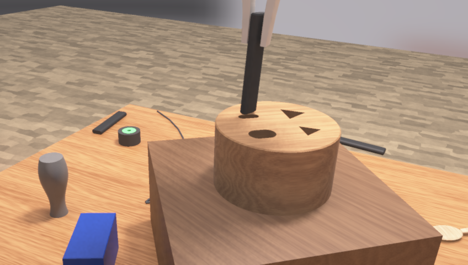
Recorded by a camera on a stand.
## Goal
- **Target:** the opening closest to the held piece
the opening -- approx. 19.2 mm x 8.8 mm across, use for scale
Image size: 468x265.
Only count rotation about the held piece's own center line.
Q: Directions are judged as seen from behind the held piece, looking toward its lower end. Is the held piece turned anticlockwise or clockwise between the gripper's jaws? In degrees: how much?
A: Clockwise, 19°

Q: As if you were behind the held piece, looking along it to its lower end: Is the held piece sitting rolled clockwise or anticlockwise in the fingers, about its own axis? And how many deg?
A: Clockwise, 19°

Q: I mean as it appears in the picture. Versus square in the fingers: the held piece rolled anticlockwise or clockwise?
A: Clockwise
